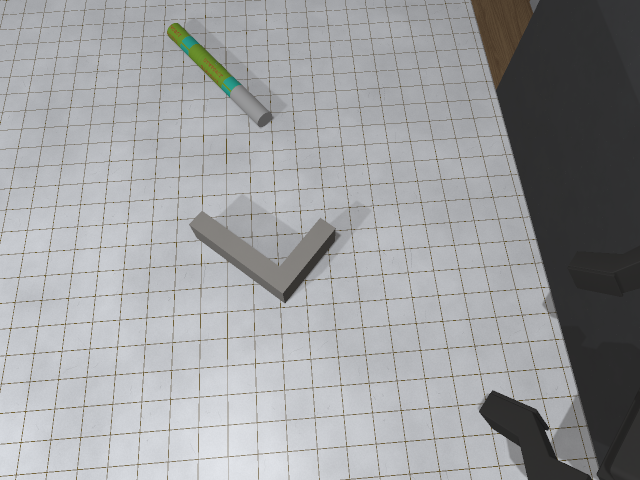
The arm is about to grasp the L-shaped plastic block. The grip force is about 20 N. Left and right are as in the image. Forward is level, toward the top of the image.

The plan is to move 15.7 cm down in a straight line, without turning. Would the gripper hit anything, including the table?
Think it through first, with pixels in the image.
Path of the gripper's tip: (537, 335) to (452, 381)
Height above the table: 14.3 cm to -1.4 cm
After 13.8 cm, a finger hits the table at (489, 342).
Answer: Yes.
